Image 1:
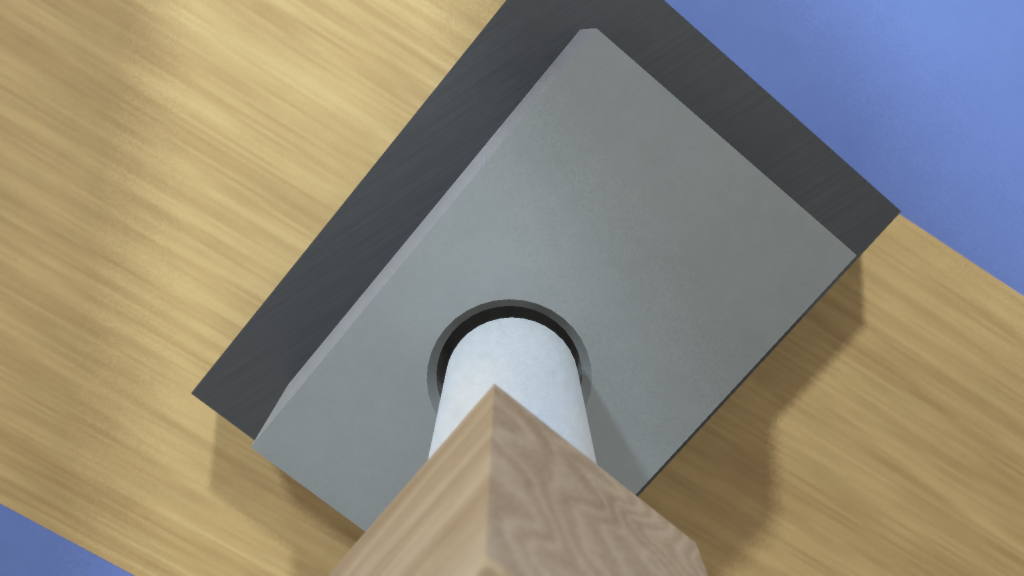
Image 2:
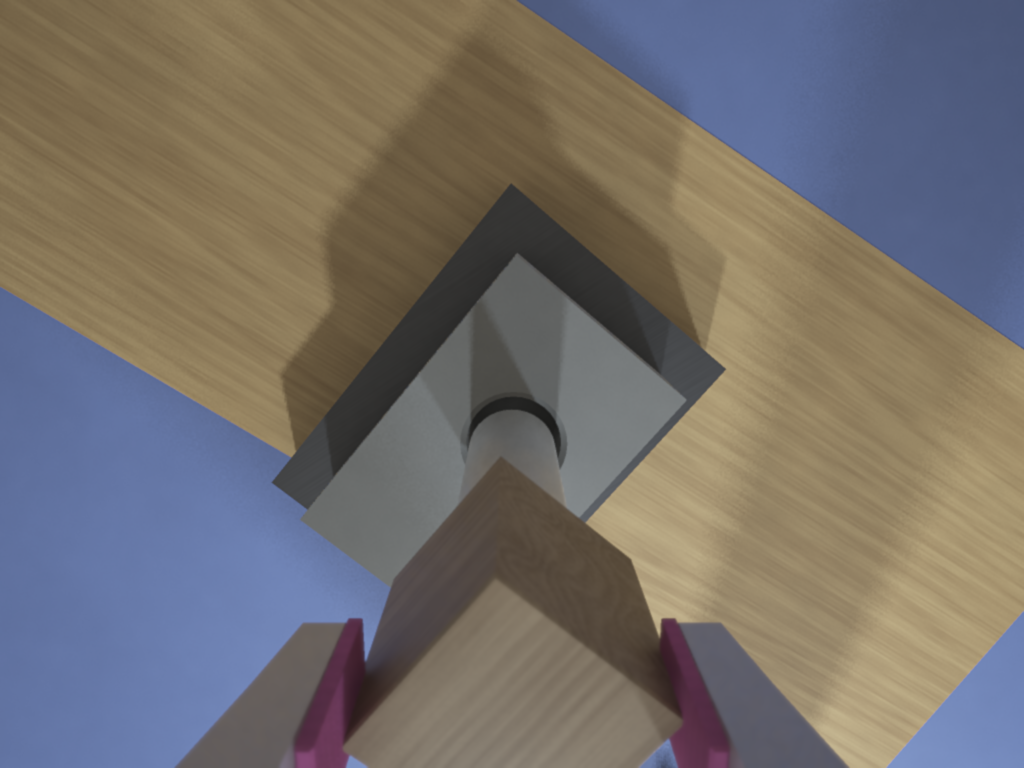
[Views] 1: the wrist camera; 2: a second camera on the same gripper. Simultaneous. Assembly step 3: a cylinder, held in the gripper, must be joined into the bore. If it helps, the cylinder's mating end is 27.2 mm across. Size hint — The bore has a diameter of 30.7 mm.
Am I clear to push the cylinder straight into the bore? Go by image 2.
Yes. It's lined up and straight, so slide it straight in.
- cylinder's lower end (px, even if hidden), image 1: [511, 379]
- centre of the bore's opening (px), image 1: [509, 379]
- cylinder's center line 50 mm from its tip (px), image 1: [511, 474]
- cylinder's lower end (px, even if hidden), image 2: [512, 449]
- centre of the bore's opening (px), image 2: [513, 444]
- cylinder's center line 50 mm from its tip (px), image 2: [512, 513]
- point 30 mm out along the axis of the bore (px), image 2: [512, 475]
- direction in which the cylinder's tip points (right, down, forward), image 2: [0.00, -0.22, 0.98]
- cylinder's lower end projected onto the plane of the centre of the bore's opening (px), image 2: [512, 447]
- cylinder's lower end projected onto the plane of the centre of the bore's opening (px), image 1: [511, 375]
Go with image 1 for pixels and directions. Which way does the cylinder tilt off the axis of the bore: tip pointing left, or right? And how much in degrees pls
right, 1 deg
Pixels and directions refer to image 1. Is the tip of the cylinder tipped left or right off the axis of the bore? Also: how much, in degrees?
right, 1 deg
